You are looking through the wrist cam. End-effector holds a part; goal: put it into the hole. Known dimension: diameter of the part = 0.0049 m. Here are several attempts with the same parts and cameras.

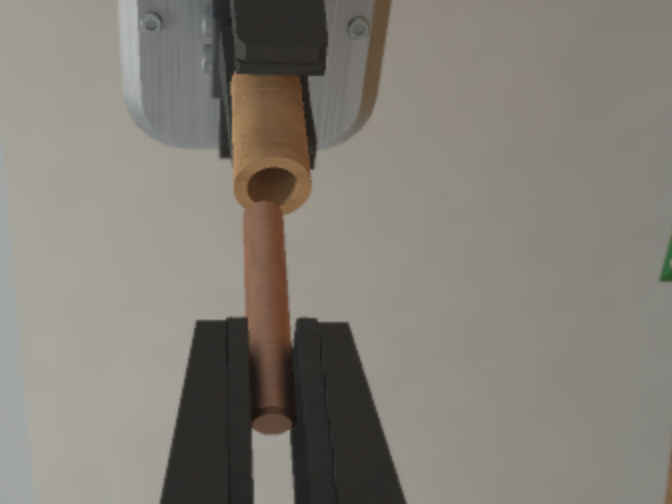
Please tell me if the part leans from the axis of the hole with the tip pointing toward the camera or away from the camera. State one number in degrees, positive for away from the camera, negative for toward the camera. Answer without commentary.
-1.5
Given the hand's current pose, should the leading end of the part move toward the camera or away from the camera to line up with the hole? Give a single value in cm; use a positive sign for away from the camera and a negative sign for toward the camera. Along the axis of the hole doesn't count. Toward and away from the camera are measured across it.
0.38
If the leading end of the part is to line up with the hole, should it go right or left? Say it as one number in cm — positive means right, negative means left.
0.14
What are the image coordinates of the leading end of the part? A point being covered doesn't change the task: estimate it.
[262, 213]
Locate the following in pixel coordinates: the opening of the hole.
[272, 187]
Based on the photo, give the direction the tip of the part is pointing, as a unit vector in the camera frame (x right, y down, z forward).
[-0.01, -0.75, 0.66]

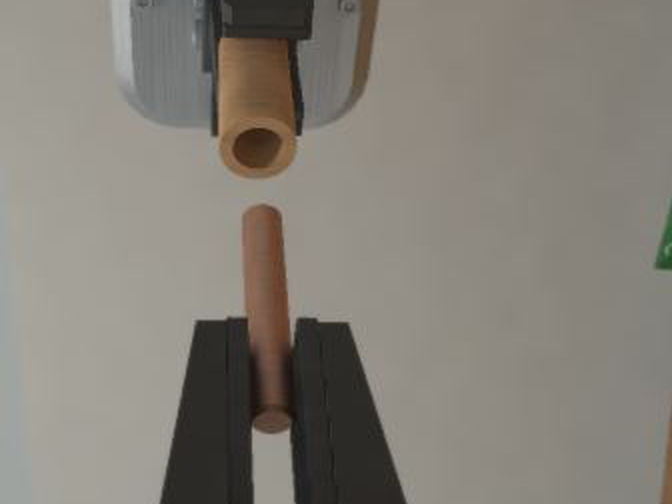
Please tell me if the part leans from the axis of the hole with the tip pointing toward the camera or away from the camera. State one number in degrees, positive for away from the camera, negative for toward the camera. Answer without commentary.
0.0
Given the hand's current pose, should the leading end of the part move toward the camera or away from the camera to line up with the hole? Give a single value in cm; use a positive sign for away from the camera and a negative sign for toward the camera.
0.00
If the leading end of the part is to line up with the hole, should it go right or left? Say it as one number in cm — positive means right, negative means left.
0.00
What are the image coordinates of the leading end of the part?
[261, 216]
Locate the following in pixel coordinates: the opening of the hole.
[258, 148]
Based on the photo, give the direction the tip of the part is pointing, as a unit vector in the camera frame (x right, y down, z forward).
[-0.01, -0.73, 0.68]

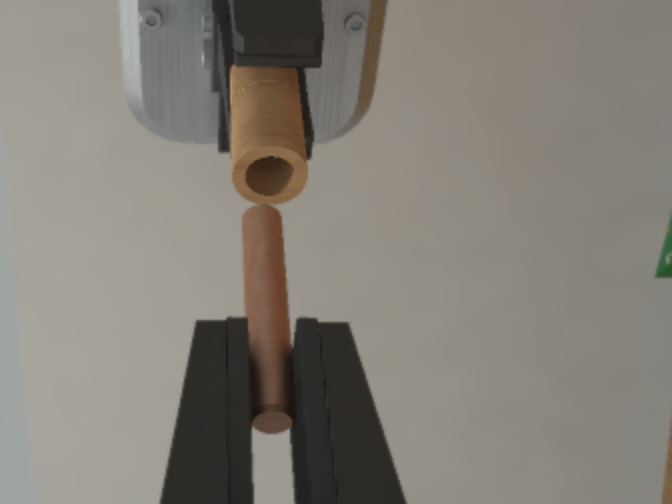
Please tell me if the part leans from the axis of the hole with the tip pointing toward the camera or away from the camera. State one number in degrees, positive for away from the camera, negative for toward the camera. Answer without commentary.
0.0
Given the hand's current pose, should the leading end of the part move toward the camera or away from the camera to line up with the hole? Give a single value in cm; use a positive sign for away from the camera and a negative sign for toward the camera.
0.42
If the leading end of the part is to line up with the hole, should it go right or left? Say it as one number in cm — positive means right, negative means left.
0.14
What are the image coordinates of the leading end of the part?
[261, 216]
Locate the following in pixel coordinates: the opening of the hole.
[270, 176]
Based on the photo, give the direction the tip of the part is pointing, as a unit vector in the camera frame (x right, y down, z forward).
[-0.01, -0.73, 0.68]

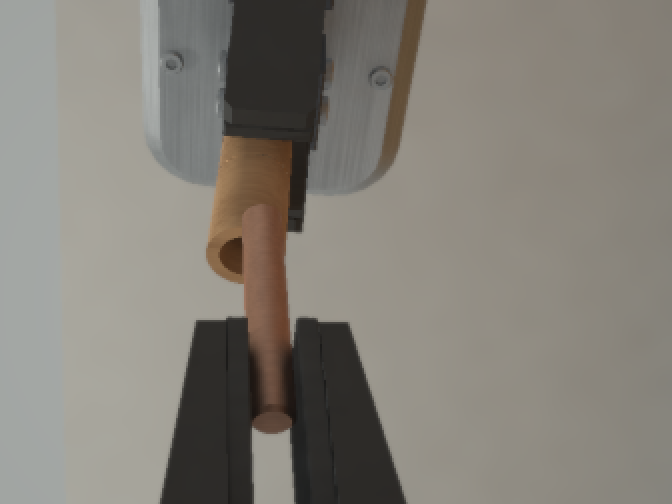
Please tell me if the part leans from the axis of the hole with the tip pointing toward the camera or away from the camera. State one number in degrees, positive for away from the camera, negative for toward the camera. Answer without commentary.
-0.2
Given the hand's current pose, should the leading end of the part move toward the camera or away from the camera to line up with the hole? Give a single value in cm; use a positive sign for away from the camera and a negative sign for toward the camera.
0.80
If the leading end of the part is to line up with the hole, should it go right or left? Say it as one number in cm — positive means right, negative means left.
-0.15
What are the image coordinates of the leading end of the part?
[261, 216]
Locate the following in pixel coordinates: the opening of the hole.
[245, 256]
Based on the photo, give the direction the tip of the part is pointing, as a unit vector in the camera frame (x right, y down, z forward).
[-0.01, -0.73, 0.68]

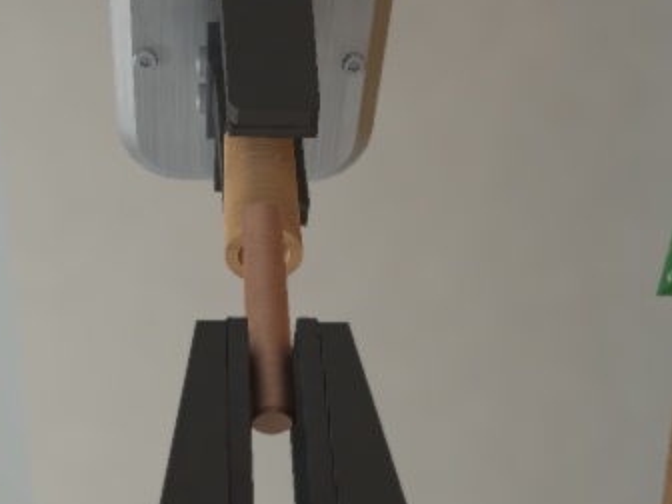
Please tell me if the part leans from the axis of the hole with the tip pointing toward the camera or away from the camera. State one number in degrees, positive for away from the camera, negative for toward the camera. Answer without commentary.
0.0
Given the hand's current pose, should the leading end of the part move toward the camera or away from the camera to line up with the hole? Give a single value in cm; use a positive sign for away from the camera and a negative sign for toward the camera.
0.94
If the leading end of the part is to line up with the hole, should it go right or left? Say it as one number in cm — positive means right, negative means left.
0.00
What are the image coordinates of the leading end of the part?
[261, 214]
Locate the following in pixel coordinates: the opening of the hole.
[263, 255]
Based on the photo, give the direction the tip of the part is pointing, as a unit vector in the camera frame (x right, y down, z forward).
[-0.01, -0.74, 0.67]

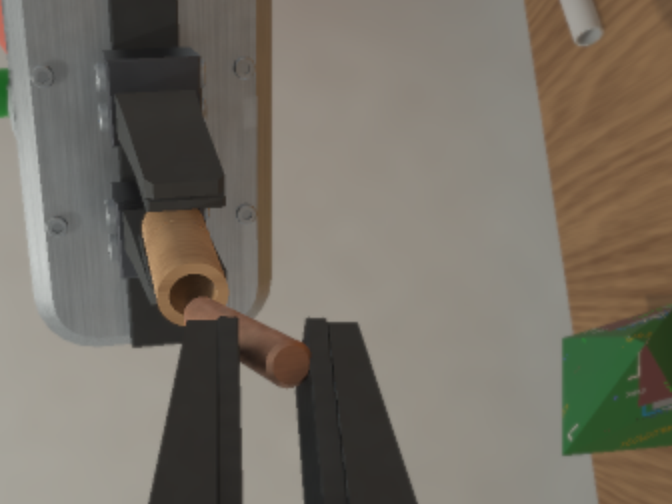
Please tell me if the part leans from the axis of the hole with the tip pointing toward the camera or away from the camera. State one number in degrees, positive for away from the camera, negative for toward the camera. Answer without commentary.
16.8
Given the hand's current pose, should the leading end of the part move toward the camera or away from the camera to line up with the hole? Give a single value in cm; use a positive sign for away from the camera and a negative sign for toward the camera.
0.36
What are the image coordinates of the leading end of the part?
[200, 315]
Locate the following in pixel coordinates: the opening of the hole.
[193, 295]
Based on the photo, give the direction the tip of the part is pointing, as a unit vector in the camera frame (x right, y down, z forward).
[-0.32, -0.14, 0.94]

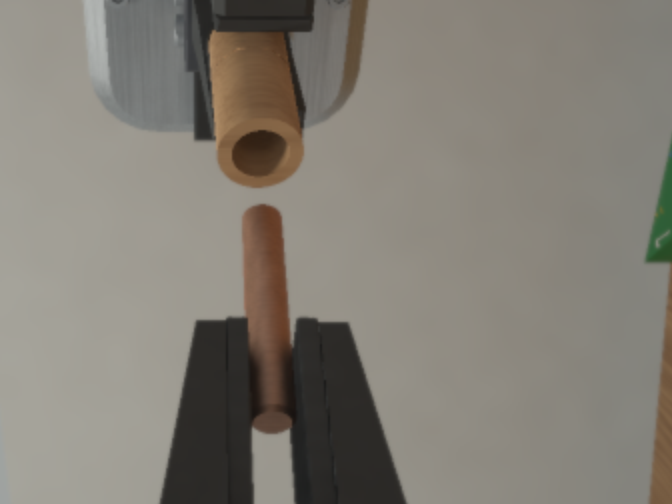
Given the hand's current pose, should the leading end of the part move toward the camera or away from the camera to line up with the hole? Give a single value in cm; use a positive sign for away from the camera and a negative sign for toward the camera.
-0.73
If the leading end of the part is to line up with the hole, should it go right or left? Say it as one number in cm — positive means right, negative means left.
0.08
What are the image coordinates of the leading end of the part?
[261, 216]
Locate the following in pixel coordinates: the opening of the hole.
[260, 154]
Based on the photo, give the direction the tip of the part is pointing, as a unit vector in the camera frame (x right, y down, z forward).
[-0.01, -0.73, 0.68]

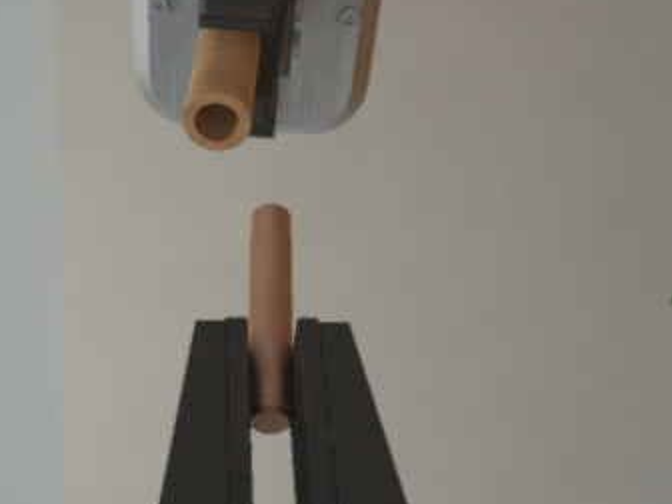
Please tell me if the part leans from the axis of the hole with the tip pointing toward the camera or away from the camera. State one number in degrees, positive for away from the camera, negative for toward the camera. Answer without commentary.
-2.1
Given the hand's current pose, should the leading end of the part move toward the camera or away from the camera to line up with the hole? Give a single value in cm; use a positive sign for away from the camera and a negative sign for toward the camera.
0.71
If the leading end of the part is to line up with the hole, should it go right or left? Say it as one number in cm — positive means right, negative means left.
-0.88
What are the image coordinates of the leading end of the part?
[271, 216]
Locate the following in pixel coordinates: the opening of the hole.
[216, 122]
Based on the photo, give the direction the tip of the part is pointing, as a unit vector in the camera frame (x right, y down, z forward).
[0.03, -0.74, 0.68]
